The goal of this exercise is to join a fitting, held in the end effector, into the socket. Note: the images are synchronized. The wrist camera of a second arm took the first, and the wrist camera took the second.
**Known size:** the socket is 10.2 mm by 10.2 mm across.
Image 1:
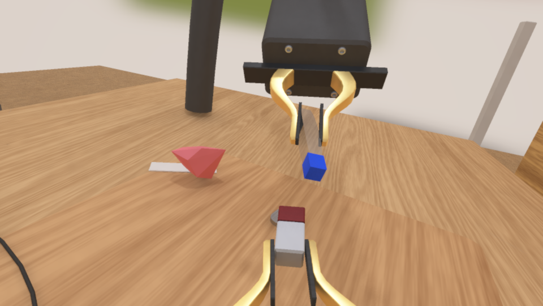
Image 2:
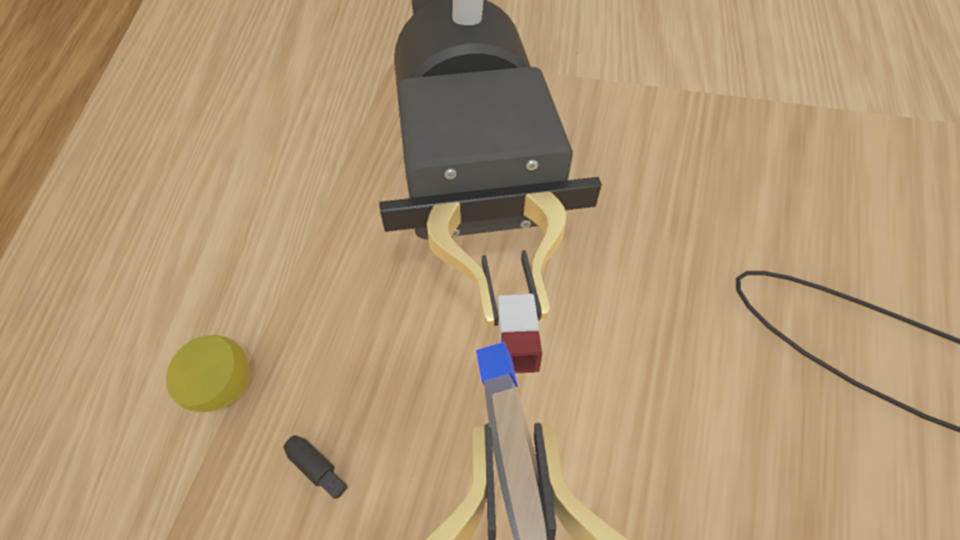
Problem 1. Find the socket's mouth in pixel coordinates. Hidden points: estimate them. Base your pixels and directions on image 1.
(291, 214)

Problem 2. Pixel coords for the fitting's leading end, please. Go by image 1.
(315, 174)

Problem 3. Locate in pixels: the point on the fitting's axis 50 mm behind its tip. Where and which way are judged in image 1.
(305, 121)

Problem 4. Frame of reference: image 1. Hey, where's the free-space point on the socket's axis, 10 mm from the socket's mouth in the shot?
(292, 200)

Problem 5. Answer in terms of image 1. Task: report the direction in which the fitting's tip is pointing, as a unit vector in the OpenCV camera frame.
[0.01, 0.62, -0.78]

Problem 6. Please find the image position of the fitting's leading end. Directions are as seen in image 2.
(493, 352)

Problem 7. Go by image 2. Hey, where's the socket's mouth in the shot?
(521, 363)

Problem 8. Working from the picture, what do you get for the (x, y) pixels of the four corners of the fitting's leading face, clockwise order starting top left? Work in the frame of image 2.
(476, 349), (503, 341), (509, 355), (484, 363)

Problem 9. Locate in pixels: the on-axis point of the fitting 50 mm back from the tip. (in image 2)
(530, 526)

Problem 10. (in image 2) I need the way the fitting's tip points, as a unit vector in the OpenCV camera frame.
[-0.16, -0.73, 0.66]

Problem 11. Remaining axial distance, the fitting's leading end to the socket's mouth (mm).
9.1 mm

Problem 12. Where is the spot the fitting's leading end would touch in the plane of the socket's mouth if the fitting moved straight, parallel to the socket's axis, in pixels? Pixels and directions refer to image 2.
(491, 328)

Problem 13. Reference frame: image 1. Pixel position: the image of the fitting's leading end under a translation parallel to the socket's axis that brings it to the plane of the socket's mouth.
(315, 187)

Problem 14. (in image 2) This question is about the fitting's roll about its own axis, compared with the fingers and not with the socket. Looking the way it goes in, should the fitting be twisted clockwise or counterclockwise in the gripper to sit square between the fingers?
It should be twisted clockwise in the gripper.

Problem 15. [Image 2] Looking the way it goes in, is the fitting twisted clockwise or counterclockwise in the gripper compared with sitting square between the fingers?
It's twisted counterclockwise in the gripper.

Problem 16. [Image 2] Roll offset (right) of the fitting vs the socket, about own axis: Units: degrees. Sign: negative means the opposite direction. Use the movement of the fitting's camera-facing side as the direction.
-16

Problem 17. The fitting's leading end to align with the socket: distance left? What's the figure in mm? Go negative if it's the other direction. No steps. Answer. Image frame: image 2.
-8.9

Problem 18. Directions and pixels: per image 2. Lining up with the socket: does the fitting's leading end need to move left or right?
right

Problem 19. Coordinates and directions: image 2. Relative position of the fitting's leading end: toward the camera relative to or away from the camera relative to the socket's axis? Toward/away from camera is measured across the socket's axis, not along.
toward

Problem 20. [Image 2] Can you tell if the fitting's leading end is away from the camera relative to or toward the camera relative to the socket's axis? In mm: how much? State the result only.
toward, 22.8 mm
